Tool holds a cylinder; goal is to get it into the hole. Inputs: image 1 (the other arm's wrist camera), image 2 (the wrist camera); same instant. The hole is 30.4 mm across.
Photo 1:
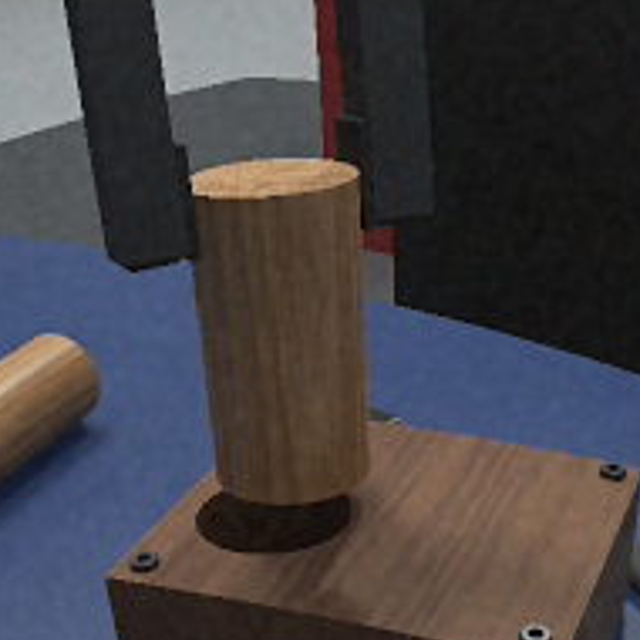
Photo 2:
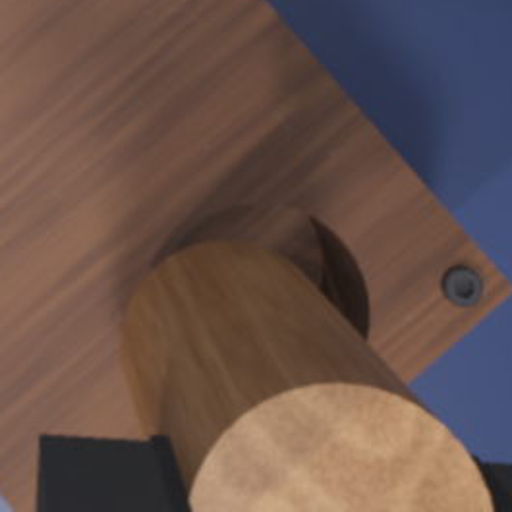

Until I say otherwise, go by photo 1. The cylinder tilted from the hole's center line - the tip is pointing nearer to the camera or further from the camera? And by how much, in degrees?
0 degrees
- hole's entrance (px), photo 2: (262, 311)
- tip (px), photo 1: (293, 467)
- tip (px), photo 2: (227, 350)

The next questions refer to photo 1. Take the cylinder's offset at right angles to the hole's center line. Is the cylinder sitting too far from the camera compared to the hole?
Yes
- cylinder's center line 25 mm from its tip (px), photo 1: (283, 350)
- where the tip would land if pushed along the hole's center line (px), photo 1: (295, 498)
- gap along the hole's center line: 0.0070 m
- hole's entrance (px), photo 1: (273, 513)
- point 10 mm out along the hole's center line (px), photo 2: (278, 333)
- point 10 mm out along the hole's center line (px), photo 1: (269, 468)
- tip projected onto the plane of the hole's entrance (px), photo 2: (218, 335)
